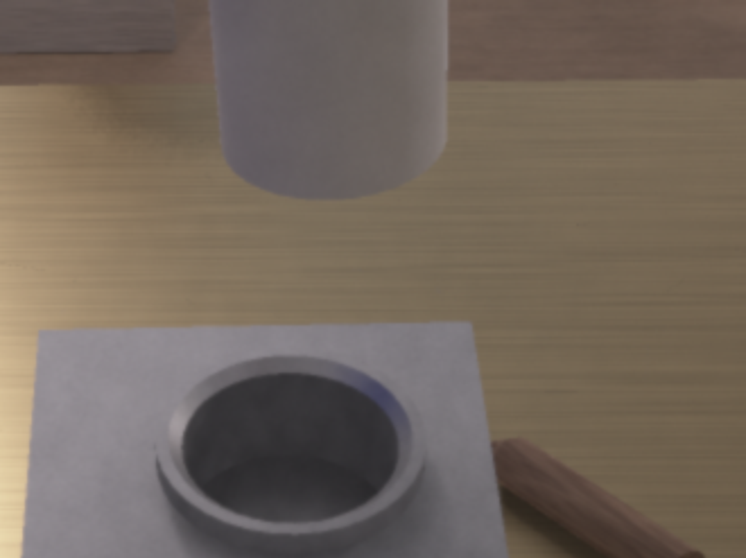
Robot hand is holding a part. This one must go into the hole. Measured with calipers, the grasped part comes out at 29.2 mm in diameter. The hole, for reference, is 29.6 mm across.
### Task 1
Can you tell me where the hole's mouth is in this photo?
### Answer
x=290, y=436

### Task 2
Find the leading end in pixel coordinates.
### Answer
x=333, y=137

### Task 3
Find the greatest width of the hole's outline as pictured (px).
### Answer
218

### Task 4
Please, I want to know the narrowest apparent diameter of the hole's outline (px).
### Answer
149

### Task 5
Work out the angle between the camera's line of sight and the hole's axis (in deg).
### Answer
47

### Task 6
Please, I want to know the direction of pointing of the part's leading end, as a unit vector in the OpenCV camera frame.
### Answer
[0.08, 0.73, 0.68]

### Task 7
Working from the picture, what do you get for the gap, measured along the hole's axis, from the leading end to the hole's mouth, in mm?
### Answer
34.4

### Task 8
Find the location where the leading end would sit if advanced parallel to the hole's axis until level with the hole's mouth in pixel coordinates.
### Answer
x=326, y=339

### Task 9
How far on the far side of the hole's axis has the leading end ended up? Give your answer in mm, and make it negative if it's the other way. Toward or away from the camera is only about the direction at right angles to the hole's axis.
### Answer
20.0

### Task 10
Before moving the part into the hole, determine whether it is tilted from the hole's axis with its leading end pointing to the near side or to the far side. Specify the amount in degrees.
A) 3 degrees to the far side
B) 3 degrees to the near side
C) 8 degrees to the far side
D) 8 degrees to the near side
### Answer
B

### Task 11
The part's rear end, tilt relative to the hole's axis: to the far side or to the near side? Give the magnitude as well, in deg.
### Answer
3 degrees to the far side

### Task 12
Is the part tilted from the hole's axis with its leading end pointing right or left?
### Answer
Right

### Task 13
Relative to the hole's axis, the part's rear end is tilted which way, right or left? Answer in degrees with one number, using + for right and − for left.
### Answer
-4

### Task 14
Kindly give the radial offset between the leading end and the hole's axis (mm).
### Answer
20.6
